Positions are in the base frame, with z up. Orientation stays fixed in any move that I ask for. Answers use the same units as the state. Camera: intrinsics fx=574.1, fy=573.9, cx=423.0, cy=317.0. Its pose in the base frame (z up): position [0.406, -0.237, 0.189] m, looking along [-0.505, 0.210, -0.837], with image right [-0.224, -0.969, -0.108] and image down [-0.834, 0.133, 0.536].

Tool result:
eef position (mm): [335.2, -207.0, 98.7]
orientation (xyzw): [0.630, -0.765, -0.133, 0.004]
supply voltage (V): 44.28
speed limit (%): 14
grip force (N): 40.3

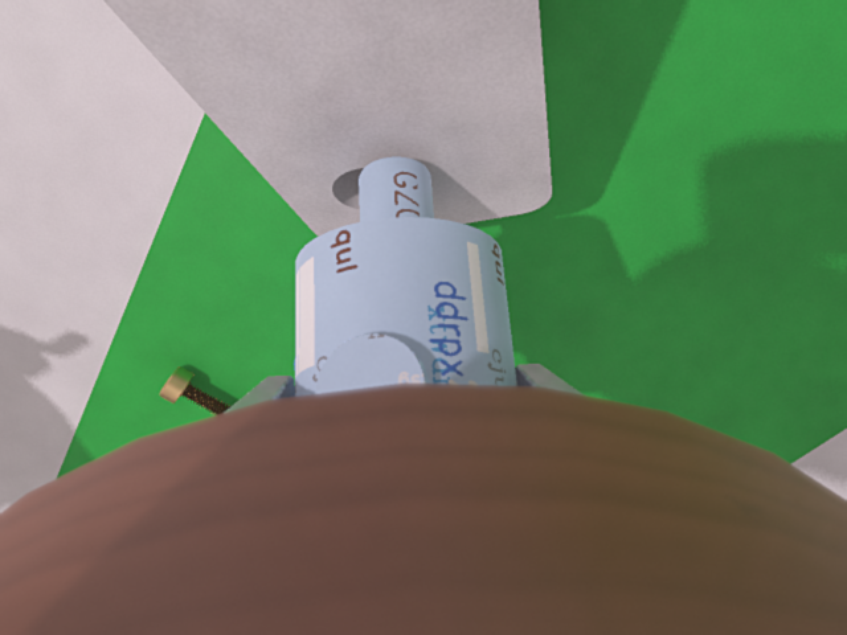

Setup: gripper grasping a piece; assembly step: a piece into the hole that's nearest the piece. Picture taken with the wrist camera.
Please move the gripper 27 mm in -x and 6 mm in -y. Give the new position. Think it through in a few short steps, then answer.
Now at [335.2, -207.0, 98.7]
Move by [-27.0, -6.0, 0.0]
x: 335.2 - 27.0 = 308.2
y: -207.0 - 6.0 = -213.0
z: 98.7 + 0.0 = 98.7
So: [308.2, -213.0, 98.7]
